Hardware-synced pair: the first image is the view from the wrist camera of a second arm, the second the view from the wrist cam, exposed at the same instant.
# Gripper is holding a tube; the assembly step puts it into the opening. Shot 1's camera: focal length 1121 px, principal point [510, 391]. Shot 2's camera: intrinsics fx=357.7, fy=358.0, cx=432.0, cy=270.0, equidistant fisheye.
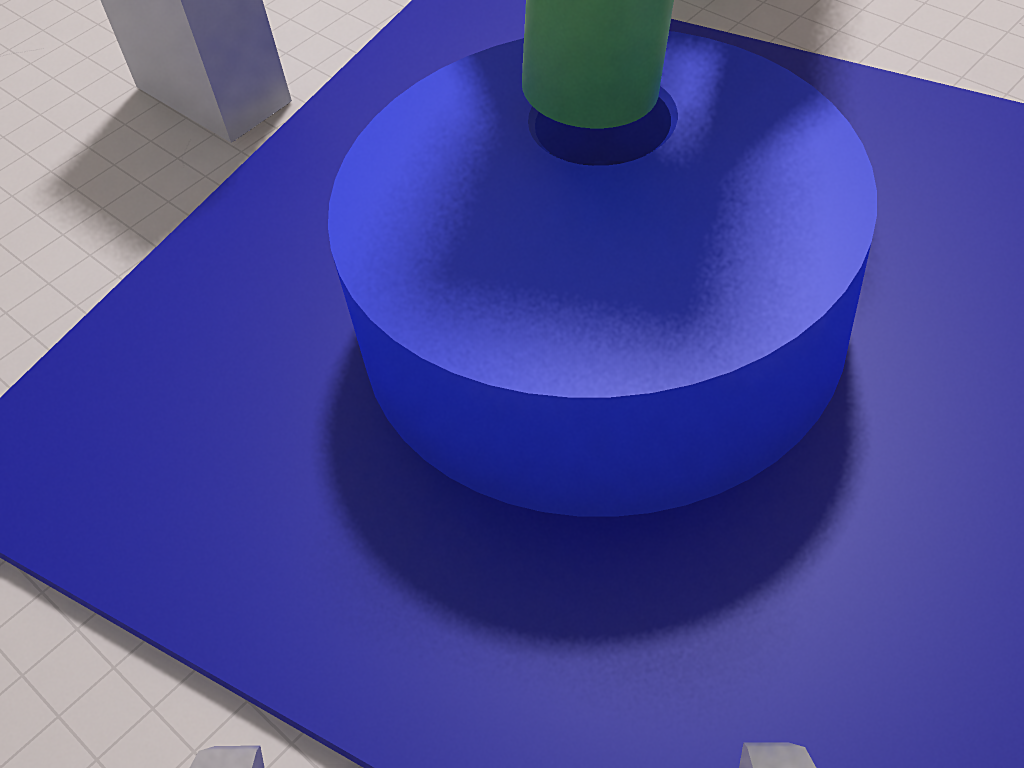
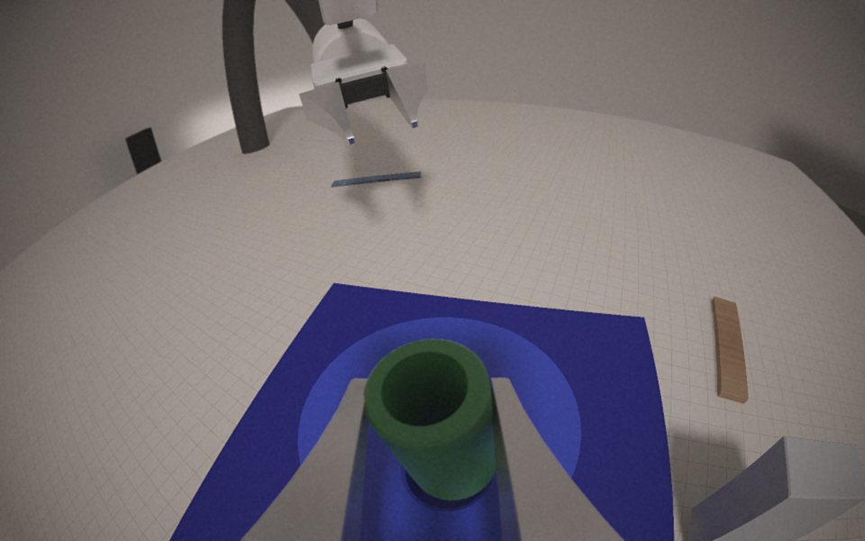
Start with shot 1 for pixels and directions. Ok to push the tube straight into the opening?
Not yet. Swing the tube's top 7° left, pivoting on its tip. Shift the tube 0.23 cm right. Then guide it straight in.
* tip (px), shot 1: [590, 86]
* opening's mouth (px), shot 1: [602, 116]
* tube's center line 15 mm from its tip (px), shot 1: [597, 19]
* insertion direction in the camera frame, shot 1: [0.09, 0.62, 0.78]
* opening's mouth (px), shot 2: [447, 468]
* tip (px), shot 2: [453, 459]
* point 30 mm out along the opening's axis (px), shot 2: [442, 427]
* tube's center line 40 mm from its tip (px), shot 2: [429, 399]
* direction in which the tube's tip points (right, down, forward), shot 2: [0.18, 0.76, 0.63]
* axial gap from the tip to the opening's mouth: 0.75 cm
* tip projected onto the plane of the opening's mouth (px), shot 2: [454, 467]
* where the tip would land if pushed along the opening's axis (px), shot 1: [591, 116]
